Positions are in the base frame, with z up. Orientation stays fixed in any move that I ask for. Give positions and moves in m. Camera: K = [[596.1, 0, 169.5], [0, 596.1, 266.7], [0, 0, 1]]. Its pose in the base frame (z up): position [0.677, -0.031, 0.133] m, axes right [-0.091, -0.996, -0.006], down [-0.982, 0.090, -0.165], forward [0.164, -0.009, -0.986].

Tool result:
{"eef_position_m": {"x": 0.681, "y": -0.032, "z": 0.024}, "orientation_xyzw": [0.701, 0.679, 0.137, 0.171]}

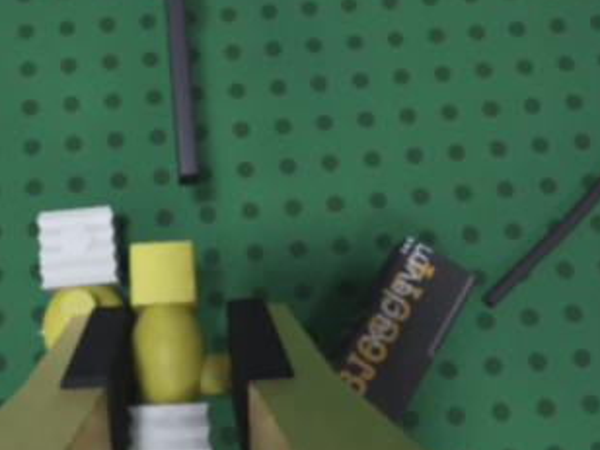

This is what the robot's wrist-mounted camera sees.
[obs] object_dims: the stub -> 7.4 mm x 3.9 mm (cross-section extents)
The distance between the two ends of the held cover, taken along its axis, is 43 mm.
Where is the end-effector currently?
{"x": 0.681, "y": -0.032, "z": 0.024}

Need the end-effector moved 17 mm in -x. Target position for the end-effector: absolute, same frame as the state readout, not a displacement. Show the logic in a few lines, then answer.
Now at {"x": 0.681, "y": -0.032, "z": 0.024}
Move by {"x": -0.017, "y": 0.000, "z": 0.000}
x: 0.681 - 0.017 = 0.664
y: -0.032 + 0.000 = -0.032
z: 0.024 + 0.000 = 0.024
So: {"x": 0.664, "y": -0.032, "z": 0.024}

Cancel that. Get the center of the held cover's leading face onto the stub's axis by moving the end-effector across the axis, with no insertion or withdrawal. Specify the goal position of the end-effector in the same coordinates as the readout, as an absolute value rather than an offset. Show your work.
Now at {"x": 0.681, "y": -0.032, "z": 0.024}
Move by {"x": 0.000, "y": -0.006, "z": -0.004}
x: 0.681 + 0.000 = 0.681
y: -0.032 - 0.006 = -0.038
z: 0.024 - 0.004 = 0.020
So: {"x": 0.681, "y": -0.038, "z": 0.020}
